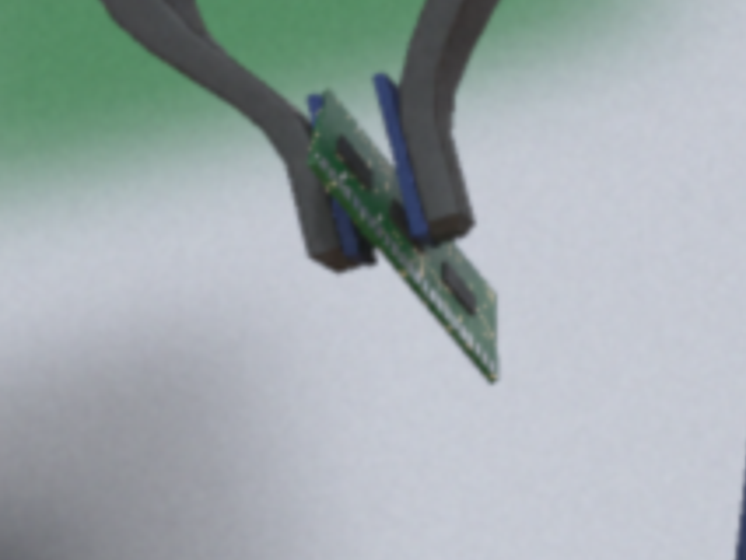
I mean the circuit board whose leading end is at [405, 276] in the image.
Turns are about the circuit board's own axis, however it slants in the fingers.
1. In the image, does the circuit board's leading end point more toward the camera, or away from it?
toward
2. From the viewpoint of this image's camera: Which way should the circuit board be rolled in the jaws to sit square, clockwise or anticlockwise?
clockwise
